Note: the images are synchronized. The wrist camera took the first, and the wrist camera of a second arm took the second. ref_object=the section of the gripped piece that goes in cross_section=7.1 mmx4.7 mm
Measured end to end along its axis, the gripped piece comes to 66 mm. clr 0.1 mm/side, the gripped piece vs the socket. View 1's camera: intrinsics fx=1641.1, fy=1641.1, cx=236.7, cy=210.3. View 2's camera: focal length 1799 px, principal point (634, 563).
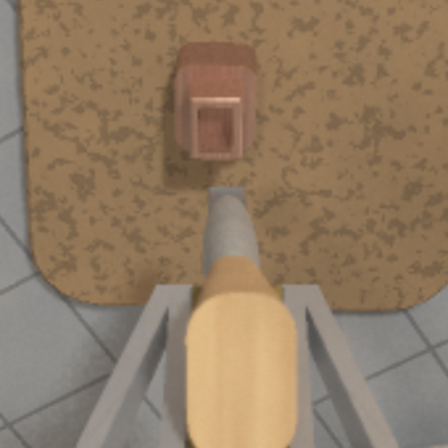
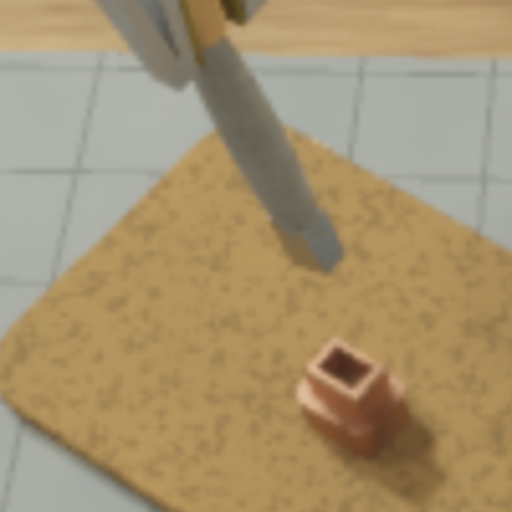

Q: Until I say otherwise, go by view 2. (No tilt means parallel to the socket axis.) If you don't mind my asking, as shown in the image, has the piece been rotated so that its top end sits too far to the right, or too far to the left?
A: Its top end sits 11° too far to the left.
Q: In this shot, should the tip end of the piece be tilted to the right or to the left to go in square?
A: It should be tilted to the left.
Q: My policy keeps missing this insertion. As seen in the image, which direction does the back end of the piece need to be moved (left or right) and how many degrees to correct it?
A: Right, 11 degrees
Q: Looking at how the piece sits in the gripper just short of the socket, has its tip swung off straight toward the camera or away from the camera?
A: Its tip has swung 16° toward the camera.
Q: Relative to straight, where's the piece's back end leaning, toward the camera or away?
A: It's leaning away from the camera.
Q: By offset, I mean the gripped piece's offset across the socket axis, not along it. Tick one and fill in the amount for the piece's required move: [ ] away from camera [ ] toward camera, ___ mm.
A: Toward camera, 2 mm
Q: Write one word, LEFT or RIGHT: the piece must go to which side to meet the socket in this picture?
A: LEFT
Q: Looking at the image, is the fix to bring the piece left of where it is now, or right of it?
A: The fix is to bring it left.
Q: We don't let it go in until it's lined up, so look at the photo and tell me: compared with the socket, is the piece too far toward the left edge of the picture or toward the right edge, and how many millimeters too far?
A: Toward the right edge, 1 mm
